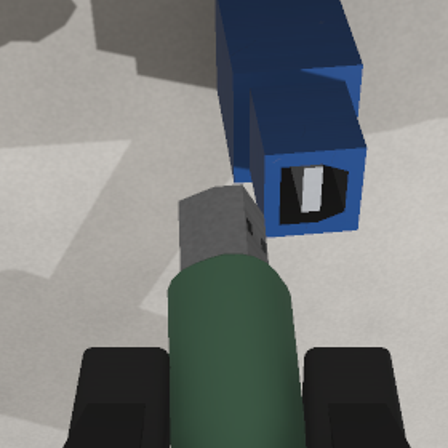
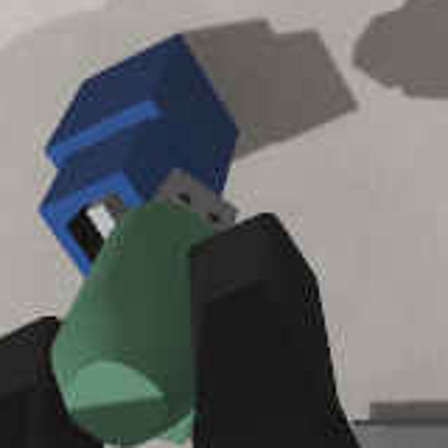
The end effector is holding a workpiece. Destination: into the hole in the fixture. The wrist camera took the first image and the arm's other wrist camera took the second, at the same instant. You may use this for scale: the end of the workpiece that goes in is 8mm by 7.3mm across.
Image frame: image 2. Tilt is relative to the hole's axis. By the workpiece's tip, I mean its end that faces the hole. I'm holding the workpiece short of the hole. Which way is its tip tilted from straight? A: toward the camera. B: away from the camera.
B
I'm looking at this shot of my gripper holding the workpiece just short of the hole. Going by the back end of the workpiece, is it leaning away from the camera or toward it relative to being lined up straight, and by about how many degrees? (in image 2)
Toward the camera, 7°
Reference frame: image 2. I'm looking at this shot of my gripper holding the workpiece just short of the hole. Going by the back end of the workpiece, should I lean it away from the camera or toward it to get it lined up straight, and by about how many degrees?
Away from the camera, 7°
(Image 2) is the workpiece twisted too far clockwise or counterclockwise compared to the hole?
counterclockwise
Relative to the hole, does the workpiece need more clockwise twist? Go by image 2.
Yes.
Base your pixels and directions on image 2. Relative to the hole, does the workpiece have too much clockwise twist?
No.
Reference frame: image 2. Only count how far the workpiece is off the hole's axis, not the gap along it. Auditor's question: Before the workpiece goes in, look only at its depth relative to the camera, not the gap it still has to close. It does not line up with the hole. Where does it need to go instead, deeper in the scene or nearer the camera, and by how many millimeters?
Deeper in the scene, 8 mm
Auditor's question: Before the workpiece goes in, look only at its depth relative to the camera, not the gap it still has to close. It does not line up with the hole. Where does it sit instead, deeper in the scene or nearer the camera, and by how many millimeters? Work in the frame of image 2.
Nearer the camera, 8 mm
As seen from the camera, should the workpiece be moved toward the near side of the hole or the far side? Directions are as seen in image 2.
far
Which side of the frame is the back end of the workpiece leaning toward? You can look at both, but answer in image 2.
Left
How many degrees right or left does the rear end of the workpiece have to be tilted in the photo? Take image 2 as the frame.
2° right.
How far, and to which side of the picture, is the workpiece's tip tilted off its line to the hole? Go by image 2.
2° to the right
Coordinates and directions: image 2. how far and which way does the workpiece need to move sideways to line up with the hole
7 mm left
